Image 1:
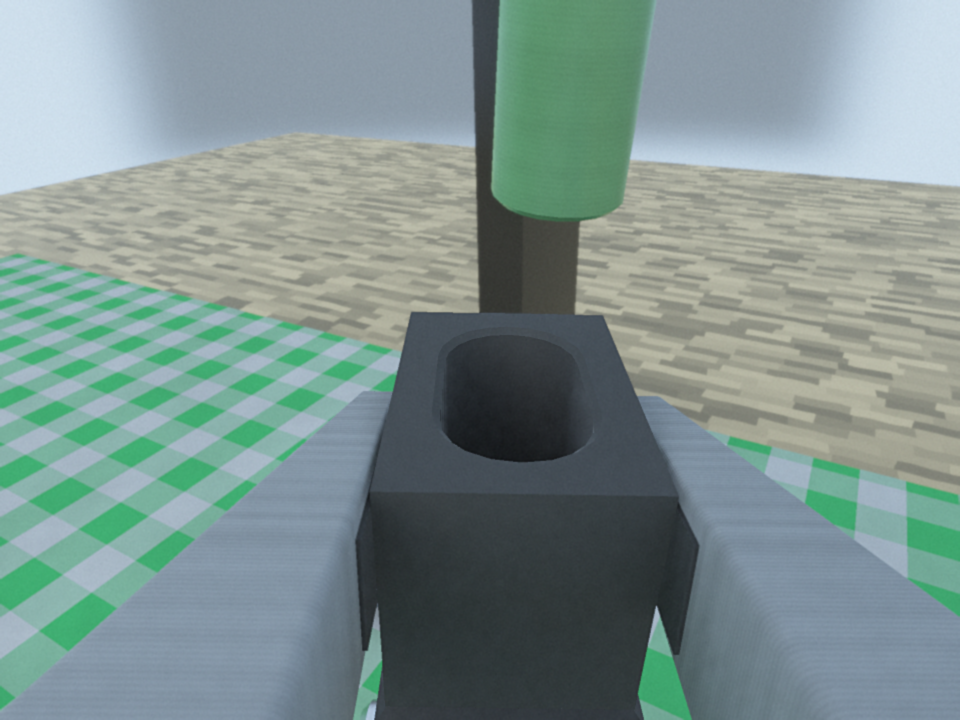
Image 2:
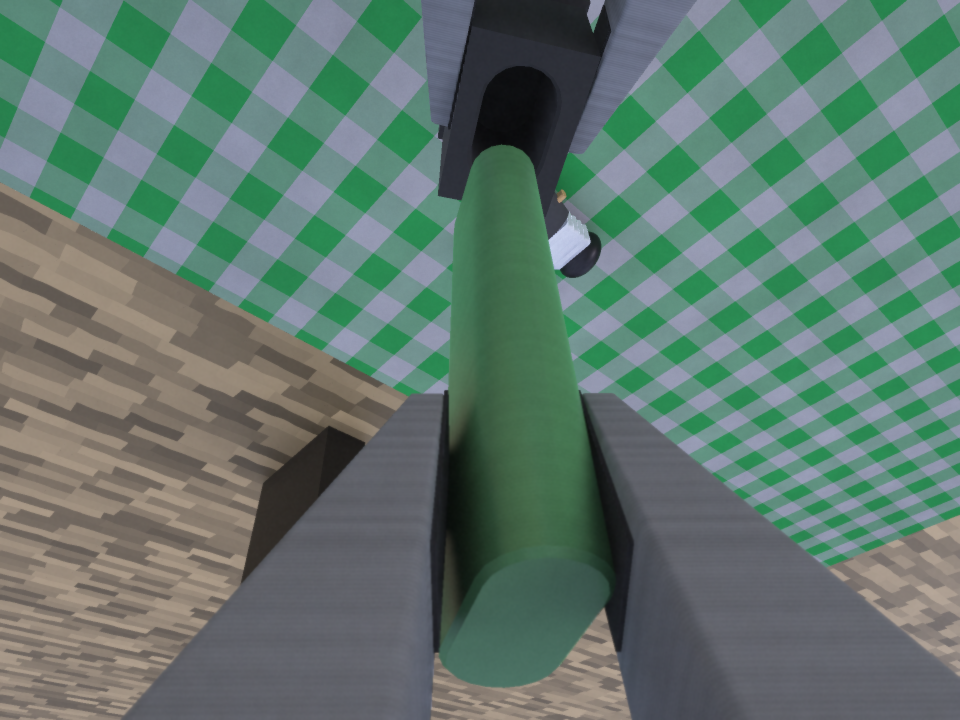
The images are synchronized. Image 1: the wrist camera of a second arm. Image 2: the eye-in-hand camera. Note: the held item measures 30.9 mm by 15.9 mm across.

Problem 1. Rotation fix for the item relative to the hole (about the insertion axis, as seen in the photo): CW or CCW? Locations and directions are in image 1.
CCW

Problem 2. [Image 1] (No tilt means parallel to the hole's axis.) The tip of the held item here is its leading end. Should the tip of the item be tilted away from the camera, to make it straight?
No

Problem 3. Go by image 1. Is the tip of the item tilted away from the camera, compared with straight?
Yes

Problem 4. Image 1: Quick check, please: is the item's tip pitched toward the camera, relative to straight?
No

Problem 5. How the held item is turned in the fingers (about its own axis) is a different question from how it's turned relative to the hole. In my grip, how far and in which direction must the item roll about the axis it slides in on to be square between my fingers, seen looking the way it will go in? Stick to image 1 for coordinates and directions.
15.9° counterclockwise

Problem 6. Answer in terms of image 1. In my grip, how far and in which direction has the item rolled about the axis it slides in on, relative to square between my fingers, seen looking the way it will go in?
15.9° clockwise

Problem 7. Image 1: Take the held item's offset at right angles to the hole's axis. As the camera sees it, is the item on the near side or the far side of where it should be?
the far side

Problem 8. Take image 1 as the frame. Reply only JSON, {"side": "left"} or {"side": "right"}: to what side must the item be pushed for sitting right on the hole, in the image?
{"side": "left"}

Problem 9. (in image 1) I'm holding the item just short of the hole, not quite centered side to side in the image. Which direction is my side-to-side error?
Rightward.
